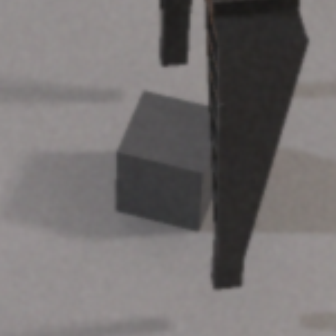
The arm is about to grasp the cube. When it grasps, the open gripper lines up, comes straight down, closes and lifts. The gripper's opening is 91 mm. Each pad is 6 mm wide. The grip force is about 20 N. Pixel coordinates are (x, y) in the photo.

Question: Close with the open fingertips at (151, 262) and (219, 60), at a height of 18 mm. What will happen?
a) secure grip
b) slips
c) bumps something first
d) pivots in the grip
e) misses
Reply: a
